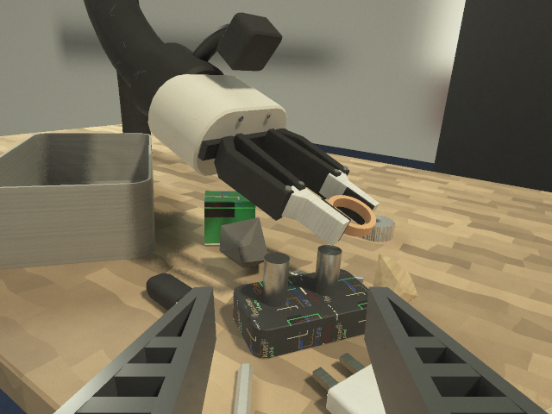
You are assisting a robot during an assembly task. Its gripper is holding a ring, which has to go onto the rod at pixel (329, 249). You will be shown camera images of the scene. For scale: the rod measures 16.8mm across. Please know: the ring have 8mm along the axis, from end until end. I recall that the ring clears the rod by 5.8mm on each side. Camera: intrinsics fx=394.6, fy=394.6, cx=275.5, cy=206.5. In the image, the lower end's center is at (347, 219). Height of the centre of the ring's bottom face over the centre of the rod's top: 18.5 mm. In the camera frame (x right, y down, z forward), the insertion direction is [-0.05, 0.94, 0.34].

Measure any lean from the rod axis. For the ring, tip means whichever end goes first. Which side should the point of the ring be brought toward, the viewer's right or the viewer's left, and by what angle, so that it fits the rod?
The viewer's right, 16°
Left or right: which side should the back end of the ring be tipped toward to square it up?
Left
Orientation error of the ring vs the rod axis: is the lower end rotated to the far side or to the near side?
Far side
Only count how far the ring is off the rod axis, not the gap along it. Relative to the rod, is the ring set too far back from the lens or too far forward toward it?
Too far back from the lens, 14.7 mm.
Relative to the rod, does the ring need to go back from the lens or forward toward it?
Forward toward the lens, 14.7 mm.
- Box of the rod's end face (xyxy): [317, 244, 342, 255]
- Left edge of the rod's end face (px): (317, 248)
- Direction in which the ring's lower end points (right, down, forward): [-0.28, 0.76, 0.58]
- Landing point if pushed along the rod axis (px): (344, 243)
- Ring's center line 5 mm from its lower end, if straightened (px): (348, 212)
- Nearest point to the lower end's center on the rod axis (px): (332, 225)
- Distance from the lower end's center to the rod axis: 17.7 mm
